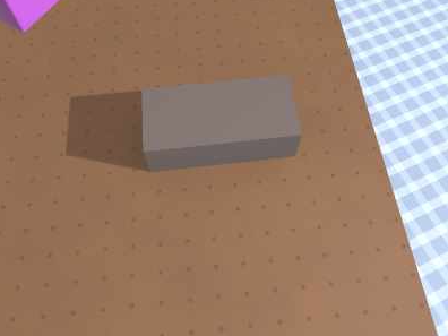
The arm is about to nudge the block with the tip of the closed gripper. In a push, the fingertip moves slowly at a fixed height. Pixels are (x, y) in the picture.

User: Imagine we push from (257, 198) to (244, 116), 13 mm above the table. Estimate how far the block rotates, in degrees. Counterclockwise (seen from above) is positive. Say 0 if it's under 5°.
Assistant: 40
